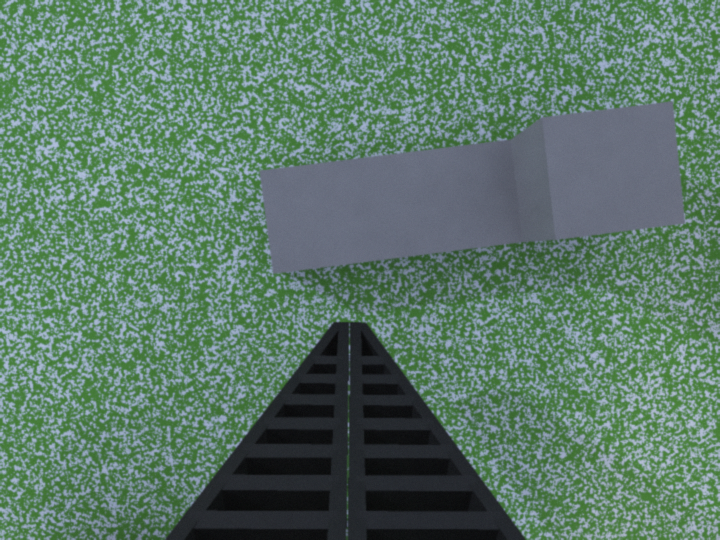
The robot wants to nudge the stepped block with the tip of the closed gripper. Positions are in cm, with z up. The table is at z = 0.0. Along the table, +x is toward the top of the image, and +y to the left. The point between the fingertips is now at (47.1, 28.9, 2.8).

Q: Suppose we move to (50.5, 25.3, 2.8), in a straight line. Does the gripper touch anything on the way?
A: No.

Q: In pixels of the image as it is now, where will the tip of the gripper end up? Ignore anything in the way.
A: (467, 224)

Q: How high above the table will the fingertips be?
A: 2.8 cm

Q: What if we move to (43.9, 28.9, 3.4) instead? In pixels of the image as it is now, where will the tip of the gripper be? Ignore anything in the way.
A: (349, 450)

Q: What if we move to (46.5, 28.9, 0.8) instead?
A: (349, 345)

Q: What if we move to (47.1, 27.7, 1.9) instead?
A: (385, 333)

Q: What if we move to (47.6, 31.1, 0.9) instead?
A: (283, 314)

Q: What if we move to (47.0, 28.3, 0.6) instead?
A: (368, 330)
